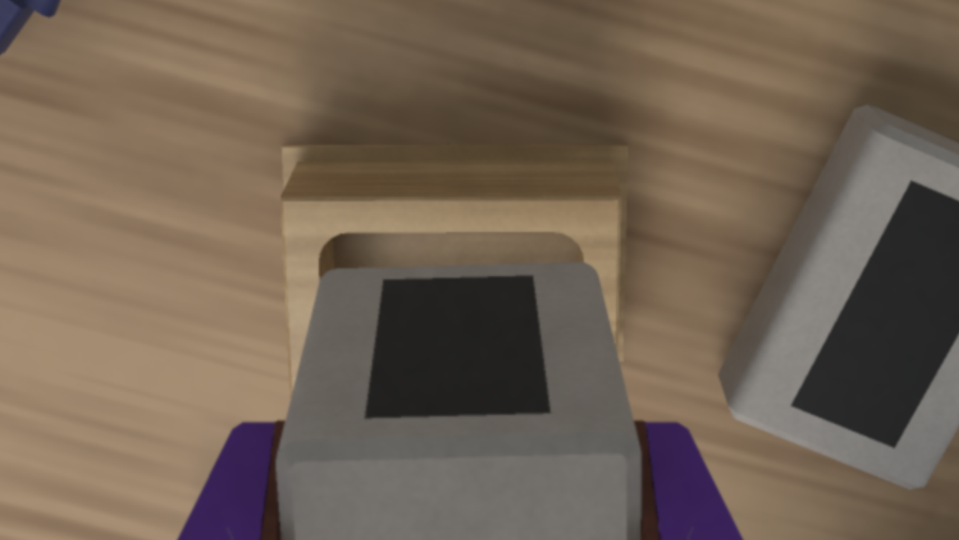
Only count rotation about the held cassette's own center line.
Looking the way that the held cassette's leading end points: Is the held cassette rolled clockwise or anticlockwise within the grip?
Anticlockwise

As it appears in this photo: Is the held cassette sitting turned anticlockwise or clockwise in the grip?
Anticlockwise

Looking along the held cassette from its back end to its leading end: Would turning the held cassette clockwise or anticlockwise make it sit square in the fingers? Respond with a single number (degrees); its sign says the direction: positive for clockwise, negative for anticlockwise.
2

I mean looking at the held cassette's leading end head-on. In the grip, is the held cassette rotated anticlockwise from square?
No
